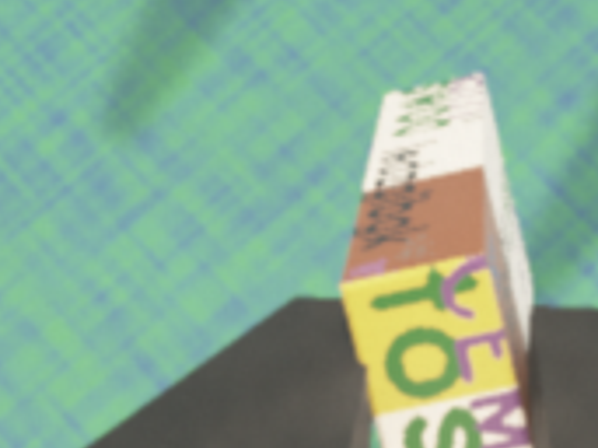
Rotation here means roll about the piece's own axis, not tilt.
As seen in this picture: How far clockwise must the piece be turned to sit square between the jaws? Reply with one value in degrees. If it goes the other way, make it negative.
15

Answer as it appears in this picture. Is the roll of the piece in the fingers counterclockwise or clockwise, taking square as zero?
Counterclockwise

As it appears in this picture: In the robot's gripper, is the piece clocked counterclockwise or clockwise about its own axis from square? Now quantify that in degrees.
Counterclockwise, 15°
